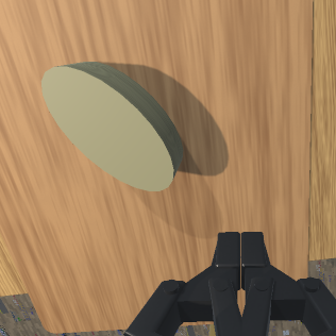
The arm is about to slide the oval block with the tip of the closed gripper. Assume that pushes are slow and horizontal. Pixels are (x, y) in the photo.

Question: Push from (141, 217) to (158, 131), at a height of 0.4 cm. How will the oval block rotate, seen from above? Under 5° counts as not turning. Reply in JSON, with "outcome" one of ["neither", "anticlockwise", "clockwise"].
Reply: {"outcome": "anticlockwise"}
